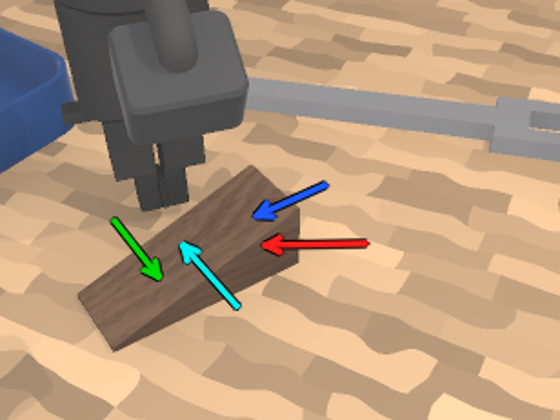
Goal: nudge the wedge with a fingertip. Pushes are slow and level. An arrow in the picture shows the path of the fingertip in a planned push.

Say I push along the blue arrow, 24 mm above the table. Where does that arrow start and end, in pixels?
From (325, 185) to (256, 215)

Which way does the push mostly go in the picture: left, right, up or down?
left

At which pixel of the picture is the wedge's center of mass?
(213, 250)

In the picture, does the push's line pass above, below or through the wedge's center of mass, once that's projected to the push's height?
Through it

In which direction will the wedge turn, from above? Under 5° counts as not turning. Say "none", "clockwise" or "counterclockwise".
none
